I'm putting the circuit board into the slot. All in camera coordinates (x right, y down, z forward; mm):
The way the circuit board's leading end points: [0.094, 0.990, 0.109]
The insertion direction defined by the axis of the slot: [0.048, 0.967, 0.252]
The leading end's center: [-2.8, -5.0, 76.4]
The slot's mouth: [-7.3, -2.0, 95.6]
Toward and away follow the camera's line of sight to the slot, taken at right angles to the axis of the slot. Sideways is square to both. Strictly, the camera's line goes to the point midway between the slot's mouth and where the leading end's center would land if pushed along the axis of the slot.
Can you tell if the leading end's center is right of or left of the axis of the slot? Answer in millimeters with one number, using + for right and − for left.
4
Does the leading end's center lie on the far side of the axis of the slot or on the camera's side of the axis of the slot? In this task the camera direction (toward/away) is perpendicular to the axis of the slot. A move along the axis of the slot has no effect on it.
Camera's side
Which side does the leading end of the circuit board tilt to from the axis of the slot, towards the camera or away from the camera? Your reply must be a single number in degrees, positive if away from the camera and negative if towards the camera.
-8
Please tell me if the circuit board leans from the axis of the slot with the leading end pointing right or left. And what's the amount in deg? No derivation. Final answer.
Right, 2°
